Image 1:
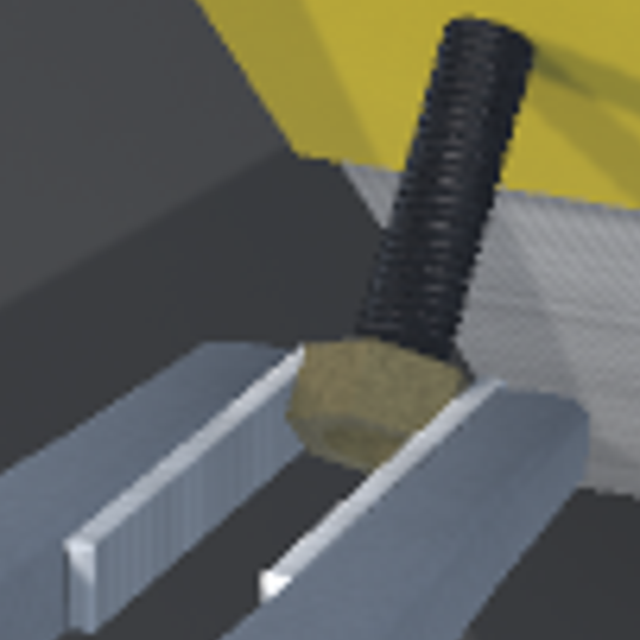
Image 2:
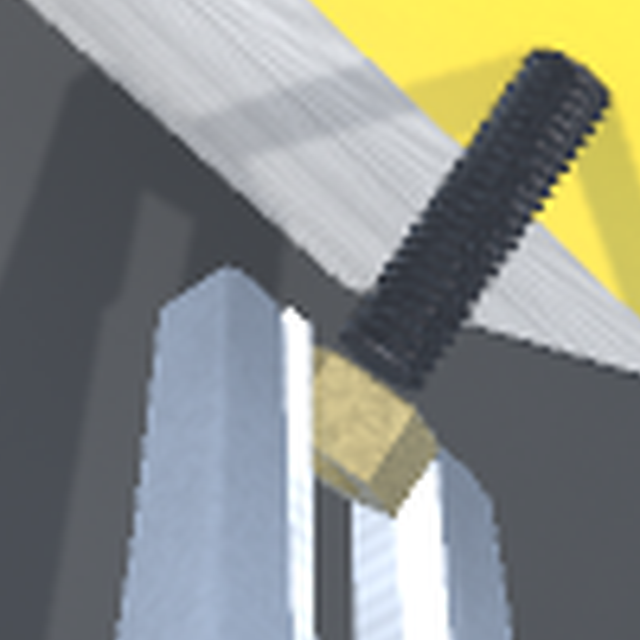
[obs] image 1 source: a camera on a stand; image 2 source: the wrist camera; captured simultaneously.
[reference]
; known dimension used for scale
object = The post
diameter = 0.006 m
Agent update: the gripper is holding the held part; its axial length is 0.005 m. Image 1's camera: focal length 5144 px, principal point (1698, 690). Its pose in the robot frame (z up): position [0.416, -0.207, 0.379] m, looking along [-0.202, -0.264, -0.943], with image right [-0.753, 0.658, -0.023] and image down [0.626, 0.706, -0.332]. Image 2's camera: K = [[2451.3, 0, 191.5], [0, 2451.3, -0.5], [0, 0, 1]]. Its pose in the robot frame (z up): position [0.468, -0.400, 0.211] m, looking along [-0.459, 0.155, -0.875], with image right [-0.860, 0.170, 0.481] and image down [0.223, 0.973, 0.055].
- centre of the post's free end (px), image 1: (402, 347)
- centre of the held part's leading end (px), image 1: (396, 371)
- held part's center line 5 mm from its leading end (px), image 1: (374, 447)
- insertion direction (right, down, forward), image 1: [0.18, -0.93, 0.32]
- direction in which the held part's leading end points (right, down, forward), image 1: [0.18, -0.93, 0.32]
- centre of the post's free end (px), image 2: (378, 364)
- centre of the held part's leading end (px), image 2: (363, 388)
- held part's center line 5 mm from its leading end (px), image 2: (314, 460)
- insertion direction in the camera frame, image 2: [0.57, -0.78, 0.26]
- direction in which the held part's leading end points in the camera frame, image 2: [0.57, -0.78, 0.26]
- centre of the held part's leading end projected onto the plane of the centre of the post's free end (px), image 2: (378, 364)
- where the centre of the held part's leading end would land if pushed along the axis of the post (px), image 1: (403, 347)
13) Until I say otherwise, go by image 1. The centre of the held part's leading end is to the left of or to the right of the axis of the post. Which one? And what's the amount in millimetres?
0 mm
